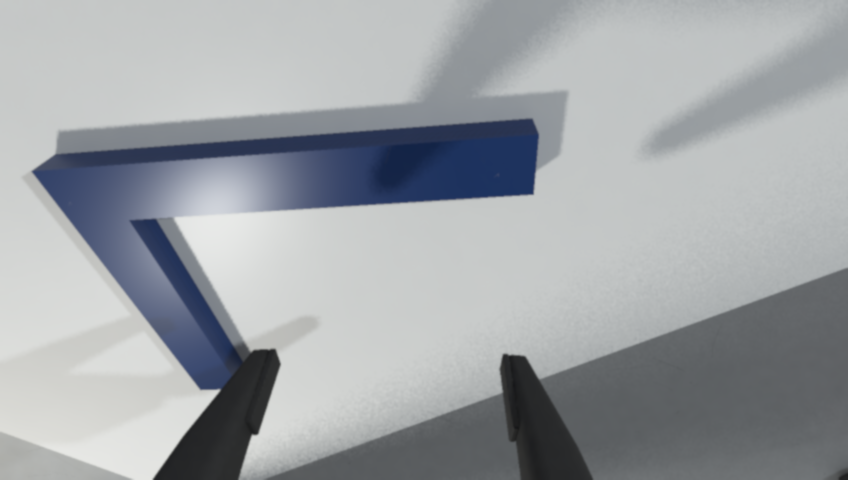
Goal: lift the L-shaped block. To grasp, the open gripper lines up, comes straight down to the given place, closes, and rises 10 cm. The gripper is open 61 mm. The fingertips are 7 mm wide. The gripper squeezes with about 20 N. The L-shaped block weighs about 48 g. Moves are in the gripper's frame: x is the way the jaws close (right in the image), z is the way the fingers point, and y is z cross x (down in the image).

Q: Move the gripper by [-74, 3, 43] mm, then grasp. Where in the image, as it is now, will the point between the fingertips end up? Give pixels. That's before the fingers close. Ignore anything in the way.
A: [193, 255]

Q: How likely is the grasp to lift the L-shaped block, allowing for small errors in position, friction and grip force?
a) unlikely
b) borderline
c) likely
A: a

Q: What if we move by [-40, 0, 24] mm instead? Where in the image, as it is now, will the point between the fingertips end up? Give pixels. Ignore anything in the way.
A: [270, 290]

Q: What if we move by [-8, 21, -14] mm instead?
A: [359, 442]
